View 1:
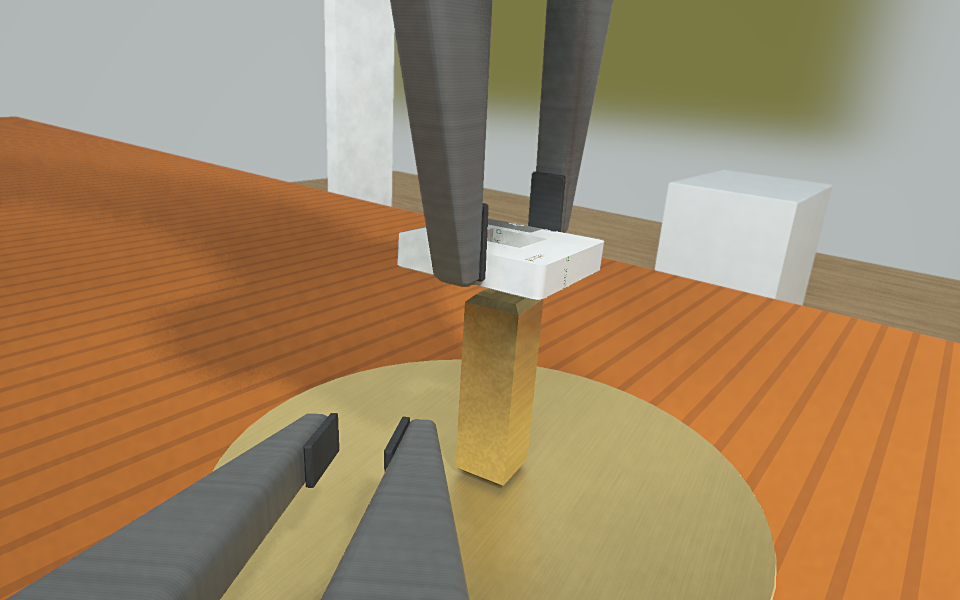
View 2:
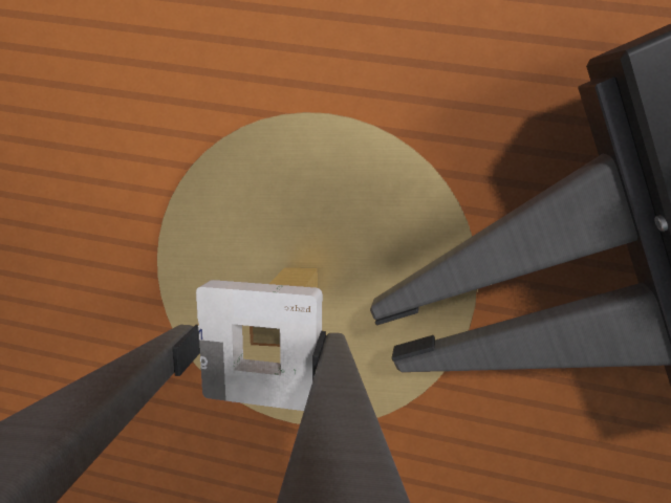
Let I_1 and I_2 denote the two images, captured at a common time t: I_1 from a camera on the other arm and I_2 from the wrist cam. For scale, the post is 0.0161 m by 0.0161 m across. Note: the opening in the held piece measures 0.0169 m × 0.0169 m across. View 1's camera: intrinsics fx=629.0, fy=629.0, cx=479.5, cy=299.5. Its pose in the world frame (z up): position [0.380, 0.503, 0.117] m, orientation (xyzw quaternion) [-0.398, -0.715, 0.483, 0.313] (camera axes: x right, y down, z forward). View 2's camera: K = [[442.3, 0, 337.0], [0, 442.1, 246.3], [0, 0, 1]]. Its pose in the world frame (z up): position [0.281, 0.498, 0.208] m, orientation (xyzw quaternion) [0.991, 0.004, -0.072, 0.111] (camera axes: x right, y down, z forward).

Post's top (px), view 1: x=505, y=293
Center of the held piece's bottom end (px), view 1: x=502, y=267
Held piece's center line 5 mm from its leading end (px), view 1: x=504, y=249
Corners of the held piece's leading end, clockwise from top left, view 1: x=394, y=265, x=475, y=243, x=601, y=269, x=539, y=301
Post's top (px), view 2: x=268, y=328
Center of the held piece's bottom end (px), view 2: x=265, y=339
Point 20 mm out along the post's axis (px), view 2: x=250, y=352
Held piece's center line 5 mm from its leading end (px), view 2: x=259, y=345
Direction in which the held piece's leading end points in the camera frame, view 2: [0.19, -0.22, 0.96]
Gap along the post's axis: 7.3 mm
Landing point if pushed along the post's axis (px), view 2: x=271, y=331
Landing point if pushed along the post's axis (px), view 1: x=500, y=293
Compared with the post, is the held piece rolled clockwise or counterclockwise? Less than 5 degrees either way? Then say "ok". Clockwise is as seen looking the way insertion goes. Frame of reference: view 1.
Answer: ok
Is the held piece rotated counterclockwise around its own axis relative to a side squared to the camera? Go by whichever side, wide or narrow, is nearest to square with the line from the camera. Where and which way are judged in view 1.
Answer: No
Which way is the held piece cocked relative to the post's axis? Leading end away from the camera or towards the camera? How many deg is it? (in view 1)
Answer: Towards, 3 degrees
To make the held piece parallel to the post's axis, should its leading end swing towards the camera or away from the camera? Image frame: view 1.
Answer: Away
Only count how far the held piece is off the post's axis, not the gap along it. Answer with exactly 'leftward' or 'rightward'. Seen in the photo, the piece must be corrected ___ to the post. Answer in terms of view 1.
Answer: rightward
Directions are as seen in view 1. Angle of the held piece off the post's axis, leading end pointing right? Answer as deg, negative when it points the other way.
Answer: -1
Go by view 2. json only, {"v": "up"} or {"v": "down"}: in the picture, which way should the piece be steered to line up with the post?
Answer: {"v": "up"}
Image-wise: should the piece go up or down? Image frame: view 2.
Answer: Up
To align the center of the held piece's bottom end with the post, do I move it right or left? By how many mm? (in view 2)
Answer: Left, 1.0 mm
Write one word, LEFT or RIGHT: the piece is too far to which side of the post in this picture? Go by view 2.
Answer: RIGHT
